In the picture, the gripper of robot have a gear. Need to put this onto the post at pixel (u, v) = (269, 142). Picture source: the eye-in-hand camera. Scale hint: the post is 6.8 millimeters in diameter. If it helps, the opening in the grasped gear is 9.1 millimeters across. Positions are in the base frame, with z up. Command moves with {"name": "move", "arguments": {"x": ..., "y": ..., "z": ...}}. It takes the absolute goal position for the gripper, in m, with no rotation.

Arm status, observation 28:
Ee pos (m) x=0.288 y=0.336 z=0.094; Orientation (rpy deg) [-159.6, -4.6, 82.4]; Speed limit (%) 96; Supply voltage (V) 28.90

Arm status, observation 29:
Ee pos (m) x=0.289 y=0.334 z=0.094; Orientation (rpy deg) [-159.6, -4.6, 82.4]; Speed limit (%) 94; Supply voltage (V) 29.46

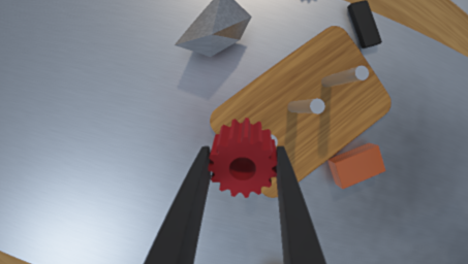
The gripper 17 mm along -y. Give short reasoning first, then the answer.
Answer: Now at x=0.289 y=0.334 z=0.094
Move by x=0.000 y=-0.017 z=0.000
x: 0.289 + 0.000 = 0.289
y: 0.334 - 0.017 = 0.317
z: 0.094 + 0.000 = 0.094
Final answer: {"name": "move", "arguments": {"x": 0.289, "y": 0.317, "z": 0.094}}
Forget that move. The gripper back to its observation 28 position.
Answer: {"name": "move", "arguments": {"x": 0.288, "y": 0.336, "z": 0.094}}
